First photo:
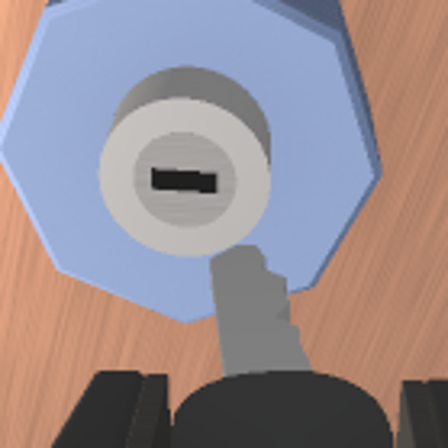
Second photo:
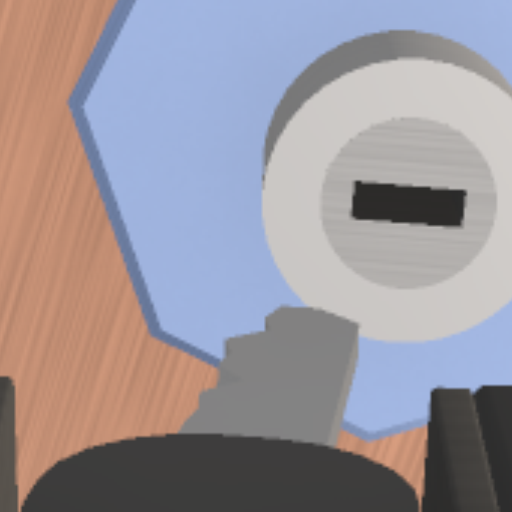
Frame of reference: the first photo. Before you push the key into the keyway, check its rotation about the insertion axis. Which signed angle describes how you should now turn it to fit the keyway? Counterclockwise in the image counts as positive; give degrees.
-3.3°

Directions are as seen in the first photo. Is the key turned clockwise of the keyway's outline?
No.

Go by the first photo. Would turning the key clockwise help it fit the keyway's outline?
Yes.

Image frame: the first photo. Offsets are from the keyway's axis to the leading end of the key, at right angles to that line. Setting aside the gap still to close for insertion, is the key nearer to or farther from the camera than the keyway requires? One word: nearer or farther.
nearer

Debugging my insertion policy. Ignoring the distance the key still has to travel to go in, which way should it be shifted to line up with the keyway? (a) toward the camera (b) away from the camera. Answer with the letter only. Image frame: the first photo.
b

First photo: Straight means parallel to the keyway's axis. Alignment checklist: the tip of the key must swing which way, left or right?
right

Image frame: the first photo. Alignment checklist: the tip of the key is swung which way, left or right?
left

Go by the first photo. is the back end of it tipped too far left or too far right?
right

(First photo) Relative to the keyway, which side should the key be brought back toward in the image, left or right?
Left
